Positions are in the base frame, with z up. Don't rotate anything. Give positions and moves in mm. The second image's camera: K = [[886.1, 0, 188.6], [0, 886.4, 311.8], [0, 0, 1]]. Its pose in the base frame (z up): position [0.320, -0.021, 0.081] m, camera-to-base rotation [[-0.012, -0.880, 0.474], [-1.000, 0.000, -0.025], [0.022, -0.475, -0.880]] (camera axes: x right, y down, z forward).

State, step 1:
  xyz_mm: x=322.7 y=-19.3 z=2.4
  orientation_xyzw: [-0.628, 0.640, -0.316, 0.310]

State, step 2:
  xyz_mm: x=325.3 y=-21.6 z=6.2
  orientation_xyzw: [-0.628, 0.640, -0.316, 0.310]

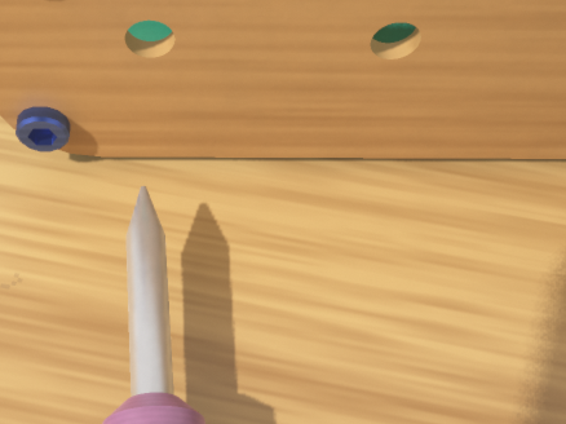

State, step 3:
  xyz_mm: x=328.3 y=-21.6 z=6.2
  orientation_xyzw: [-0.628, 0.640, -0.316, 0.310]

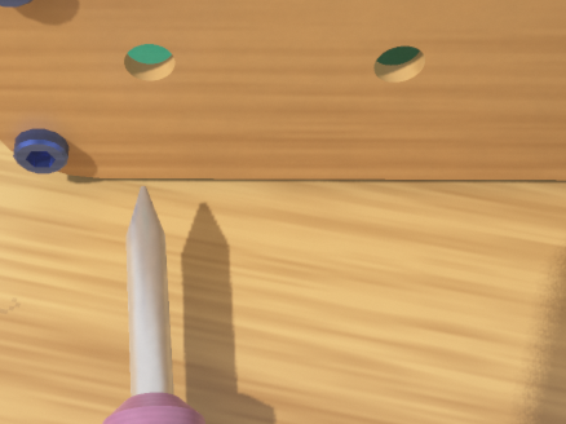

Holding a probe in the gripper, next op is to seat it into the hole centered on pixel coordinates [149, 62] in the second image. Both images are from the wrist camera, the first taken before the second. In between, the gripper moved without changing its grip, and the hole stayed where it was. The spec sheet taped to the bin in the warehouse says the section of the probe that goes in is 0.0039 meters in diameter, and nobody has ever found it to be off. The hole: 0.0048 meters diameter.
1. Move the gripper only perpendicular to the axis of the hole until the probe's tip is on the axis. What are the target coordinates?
x=328.3 y=-22.4 z=17.7
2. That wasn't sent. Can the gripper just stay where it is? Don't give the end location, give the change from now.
x=0.0 y=0.0 z=0.0
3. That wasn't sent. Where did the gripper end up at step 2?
x=325.3 y=-21.6 z=6.2
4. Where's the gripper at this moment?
x=328.3 y=-21.6 z=6.2
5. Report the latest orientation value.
[-0.628, 0.640, -0.316, 0.310]
